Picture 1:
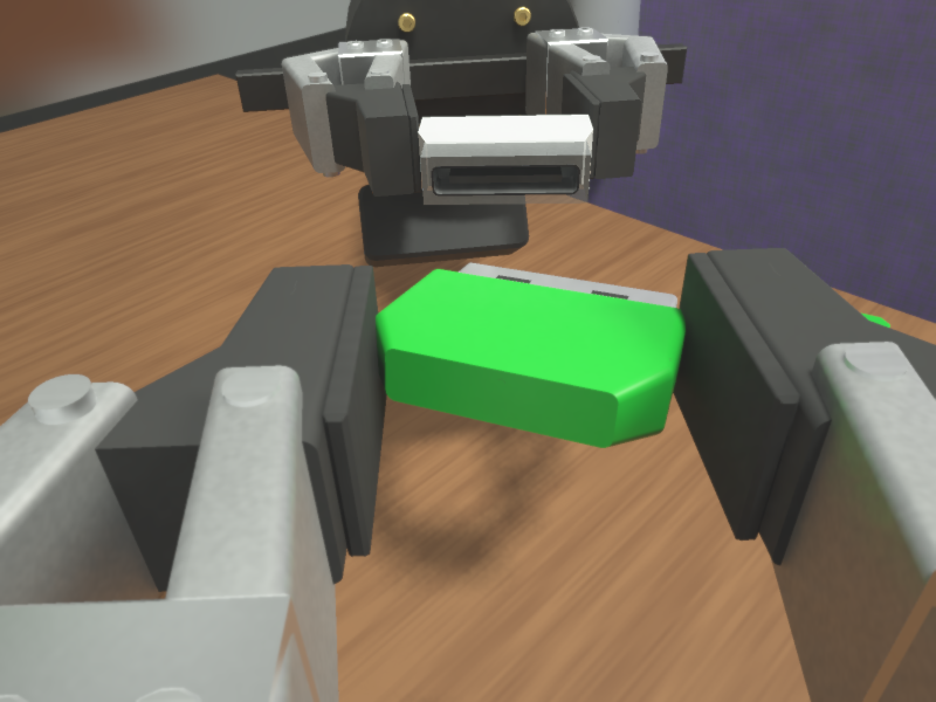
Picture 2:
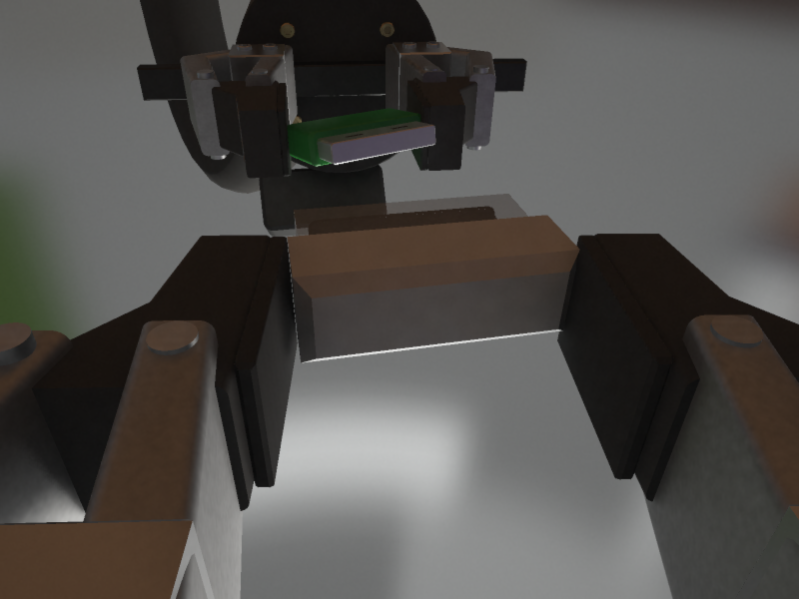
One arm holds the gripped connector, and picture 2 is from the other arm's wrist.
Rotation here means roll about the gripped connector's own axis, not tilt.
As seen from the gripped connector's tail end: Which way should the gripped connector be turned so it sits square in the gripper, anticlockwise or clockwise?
anticlockwise

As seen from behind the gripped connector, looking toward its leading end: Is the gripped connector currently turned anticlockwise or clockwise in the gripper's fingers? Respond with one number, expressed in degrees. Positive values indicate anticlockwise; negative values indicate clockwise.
-4.1

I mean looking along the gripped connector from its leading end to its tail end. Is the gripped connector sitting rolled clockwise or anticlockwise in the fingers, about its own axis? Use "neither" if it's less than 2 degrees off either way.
anticlockwise
